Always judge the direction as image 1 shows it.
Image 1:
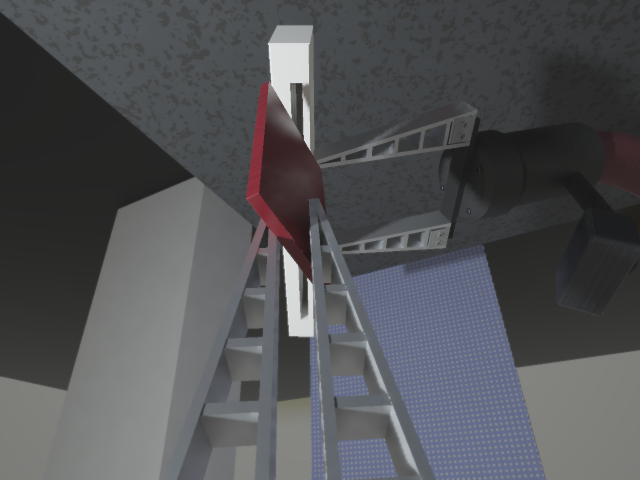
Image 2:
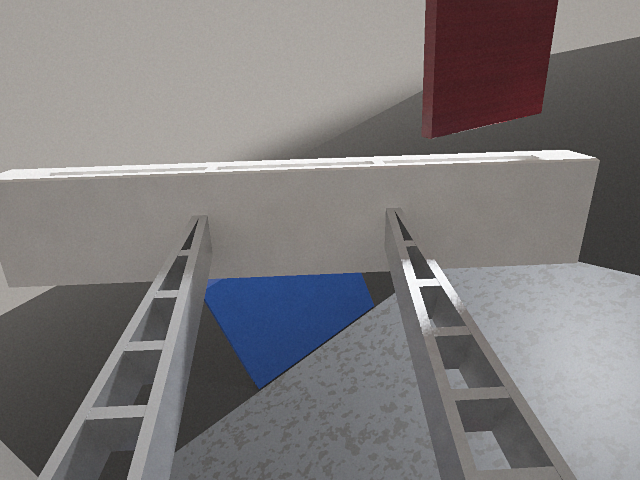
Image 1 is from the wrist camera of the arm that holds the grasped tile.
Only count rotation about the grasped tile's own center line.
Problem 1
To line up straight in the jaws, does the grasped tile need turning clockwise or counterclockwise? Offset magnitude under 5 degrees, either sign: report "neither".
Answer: Clockwise
